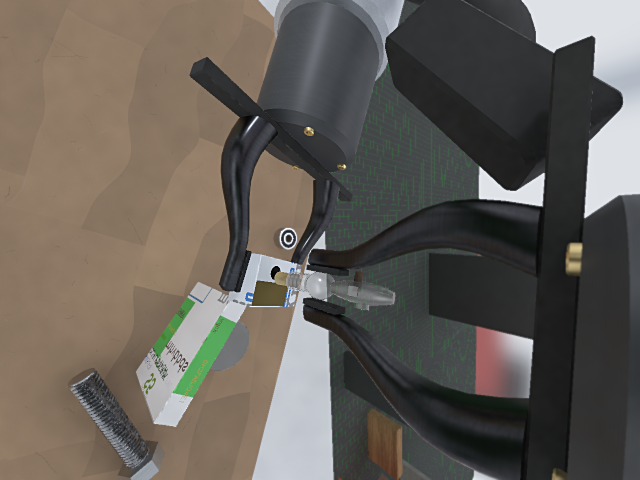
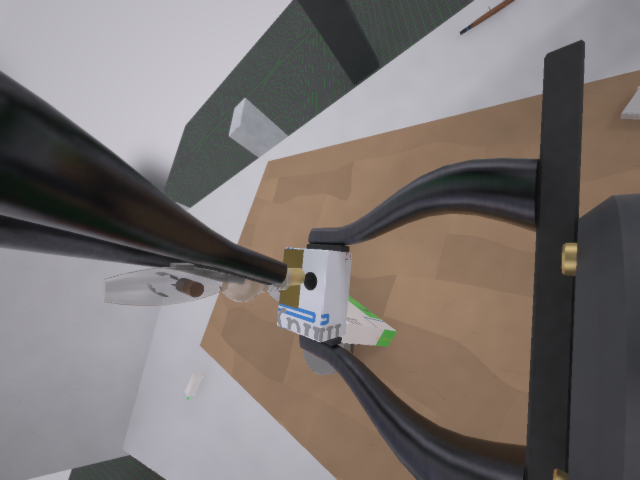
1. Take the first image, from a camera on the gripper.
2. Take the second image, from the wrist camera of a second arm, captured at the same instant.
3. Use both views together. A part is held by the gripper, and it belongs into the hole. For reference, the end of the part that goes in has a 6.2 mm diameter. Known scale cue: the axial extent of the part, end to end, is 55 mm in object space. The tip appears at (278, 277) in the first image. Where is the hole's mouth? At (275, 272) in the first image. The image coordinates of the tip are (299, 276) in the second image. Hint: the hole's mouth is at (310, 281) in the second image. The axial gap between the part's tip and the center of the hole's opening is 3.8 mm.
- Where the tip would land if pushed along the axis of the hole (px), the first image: (272, 276)
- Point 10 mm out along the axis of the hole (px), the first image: (291, 275)
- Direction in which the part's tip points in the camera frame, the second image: [0.65, 0.05, 0.76]
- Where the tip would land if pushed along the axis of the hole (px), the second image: (306, 276)
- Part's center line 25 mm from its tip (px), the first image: (323, 285)
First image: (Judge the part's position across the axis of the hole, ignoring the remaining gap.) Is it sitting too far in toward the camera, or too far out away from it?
Too far in toward the camera
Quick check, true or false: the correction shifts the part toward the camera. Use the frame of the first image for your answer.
False
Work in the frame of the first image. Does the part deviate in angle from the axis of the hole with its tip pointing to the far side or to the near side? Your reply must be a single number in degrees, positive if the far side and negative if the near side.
-3
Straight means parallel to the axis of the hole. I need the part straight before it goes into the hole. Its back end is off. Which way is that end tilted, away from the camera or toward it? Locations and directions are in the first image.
Away from the camera.
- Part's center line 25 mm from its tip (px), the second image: (238, 280)
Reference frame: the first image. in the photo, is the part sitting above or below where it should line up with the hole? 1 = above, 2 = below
2
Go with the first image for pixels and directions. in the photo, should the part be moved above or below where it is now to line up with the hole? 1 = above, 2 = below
1
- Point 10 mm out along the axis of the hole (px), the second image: (290, 281)
